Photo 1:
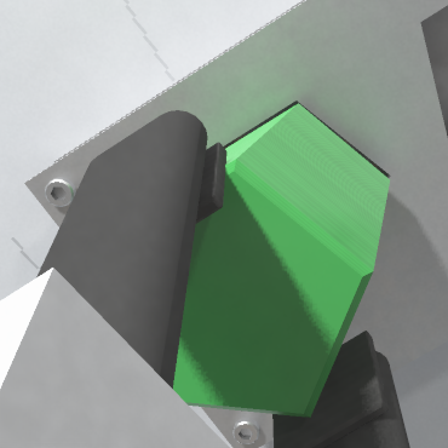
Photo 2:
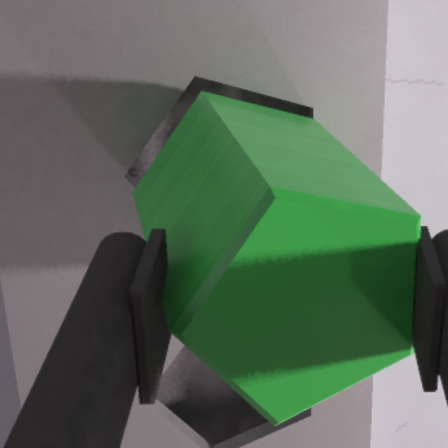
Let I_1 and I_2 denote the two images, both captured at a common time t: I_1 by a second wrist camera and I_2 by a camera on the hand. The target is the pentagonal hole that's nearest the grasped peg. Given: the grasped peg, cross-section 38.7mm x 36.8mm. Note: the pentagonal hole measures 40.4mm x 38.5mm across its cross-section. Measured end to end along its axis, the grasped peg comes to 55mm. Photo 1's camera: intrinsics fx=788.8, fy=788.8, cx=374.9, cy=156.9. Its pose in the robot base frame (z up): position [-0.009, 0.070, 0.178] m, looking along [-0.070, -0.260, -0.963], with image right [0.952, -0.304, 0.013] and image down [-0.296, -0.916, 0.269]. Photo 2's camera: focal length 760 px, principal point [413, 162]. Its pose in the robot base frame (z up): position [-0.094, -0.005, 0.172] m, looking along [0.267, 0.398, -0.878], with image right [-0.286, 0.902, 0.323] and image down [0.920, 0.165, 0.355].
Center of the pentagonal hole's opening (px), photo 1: [292, 199]
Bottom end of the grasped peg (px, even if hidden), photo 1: [294, 200]
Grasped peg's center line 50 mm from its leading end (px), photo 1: [238, 290]
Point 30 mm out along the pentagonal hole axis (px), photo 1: [277, 255]
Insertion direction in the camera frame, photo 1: [-0.01, -0.27, 0.96]
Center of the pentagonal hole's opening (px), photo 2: [232, 169]
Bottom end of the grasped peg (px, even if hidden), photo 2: [235, 179]
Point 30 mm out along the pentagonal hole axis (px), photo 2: [251, 231]
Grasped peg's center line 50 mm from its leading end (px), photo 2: [306, 292]
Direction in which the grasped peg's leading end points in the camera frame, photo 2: [-0.41, -0.32, 0.85]
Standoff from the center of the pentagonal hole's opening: 3.1 mm
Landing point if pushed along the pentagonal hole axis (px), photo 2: [234, 173]
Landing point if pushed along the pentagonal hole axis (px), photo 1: [295, 195]
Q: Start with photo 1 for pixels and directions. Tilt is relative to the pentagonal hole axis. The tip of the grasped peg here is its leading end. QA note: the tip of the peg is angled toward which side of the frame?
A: Right
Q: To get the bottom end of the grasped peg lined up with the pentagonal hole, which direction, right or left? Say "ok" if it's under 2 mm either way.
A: ok
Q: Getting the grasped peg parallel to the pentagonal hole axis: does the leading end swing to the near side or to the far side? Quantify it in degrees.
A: Near side, 2.3 degrees
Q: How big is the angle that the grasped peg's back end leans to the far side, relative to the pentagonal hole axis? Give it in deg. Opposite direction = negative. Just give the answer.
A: -2.3
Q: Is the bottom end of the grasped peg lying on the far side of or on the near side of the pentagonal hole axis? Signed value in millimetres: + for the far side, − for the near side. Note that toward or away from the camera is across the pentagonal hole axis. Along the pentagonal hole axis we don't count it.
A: -1.1
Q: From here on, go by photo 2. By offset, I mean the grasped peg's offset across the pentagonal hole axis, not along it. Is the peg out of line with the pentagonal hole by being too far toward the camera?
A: No
